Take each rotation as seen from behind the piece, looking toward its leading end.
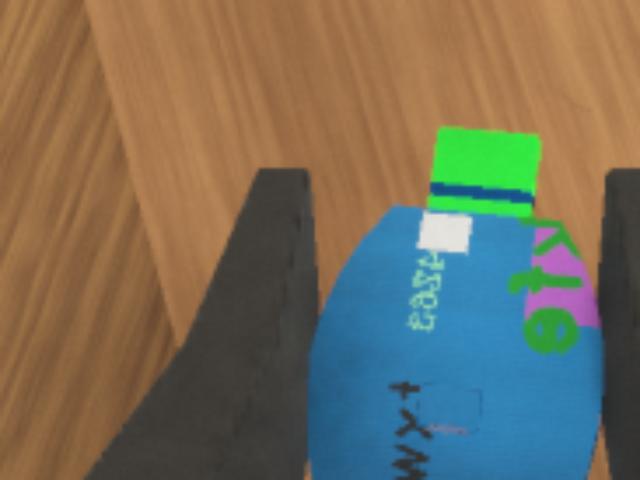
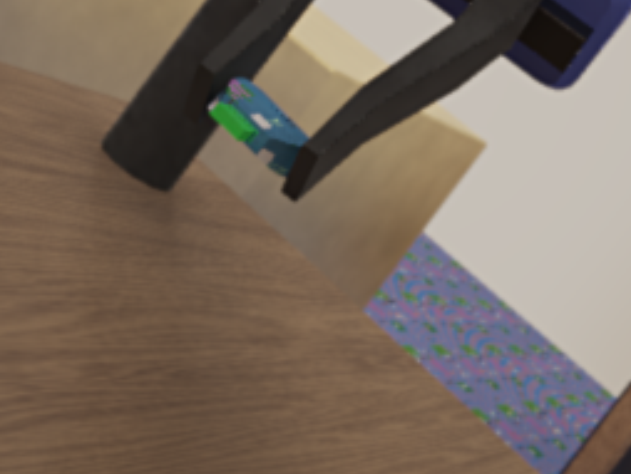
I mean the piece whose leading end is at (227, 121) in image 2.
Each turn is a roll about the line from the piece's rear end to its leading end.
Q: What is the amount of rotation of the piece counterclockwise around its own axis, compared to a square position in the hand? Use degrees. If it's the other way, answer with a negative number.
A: 5
